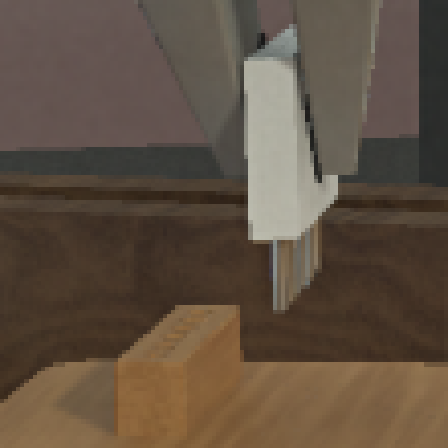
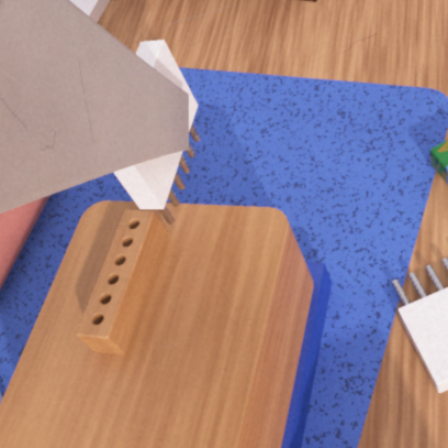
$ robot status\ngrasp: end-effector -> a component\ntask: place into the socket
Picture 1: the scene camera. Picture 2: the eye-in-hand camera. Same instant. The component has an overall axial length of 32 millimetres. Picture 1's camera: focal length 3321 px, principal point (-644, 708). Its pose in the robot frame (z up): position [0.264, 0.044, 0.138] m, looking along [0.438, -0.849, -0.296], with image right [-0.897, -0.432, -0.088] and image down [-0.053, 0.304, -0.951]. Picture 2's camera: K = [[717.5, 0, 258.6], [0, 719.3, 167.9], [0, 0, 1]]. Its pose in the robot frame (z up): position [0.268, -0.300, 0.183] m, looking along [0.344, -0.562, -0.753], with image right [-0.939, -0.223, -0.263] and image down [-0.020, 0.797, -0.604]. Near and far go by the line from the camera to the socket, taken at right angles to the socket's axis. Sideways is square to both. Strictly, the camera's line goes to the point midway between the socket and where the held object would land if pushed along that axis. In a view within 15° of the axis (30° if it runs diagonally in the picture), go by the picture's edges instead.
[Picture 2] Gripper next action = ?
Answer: Move the component 25.8 mm left and 11.7 mm towards the camera. Then guide it straight in.
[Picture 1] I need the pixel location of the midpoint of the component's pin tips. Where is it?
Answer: (297, 289)
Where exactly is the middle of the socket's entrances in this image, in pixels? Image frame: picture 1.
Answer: (179, 332)
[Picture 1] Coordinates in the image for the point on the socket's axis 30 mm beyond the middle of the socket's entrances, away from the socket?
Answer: (175, 92)
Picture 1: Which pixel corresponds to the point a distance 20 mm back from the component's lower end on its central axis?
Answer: (293, 136)
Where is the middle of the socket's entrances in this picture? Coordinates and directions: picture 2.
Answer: (116, 269)
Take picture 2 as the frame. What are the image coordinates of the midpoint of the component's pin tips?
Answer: (184, 178)
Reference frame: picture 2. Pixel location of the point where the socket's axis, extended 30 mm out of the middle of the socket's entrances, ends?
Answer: (55, 195)
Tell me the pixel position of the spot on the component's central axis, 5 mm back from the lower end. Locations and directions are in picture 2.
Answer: (177, 166)
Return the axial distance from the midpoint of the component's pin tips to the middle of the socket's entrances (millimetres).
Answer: 0.2
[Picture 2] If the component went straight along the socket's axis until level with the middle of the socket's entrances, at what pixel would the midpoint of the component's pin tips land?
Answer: (184, 178)
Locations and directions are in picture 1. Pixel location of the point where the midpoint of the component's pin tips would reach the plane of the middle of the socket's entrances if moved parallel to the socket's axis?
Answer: (297, 290)
